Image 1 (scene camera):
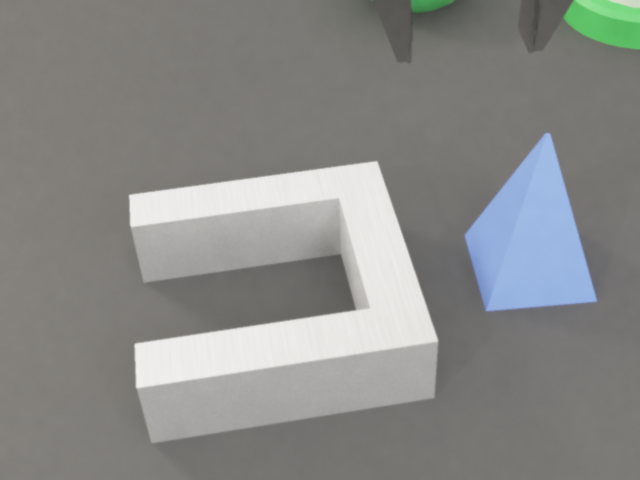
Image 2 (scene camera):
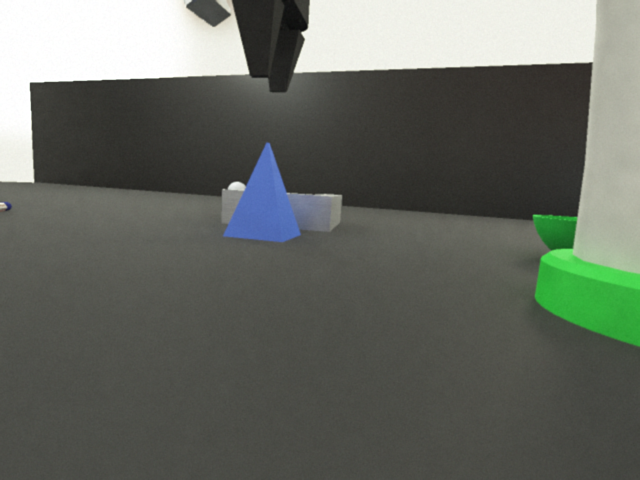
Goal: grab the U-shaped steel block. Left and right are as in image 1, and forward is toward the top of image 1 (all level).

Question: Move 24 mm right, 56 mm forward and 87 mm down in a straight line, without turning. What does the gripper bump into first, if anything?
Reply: Nothing
